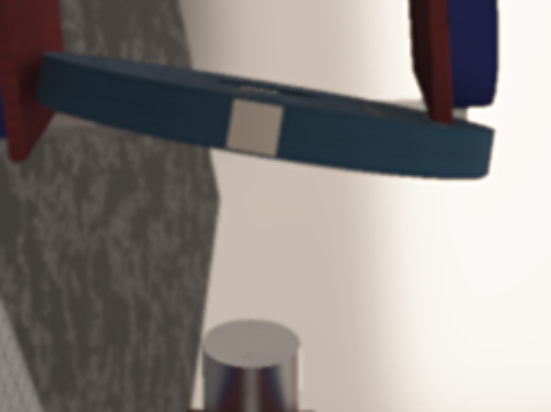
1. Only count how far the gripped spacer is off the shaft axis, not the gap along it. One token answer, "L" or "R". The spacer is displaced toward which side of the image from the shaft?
R
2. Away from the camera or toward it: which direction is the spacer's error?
Toward the camera.
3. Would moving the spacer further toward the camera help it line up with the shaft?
No
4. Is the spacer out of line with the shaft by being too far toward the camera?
Yes
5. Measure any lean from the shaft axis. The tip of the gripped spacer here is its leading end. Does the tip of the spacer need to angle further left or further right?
Further right
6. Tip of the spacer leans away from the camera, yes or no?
No
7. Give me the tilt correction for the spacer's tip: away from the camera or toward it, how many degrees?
Away from the camera, 14°
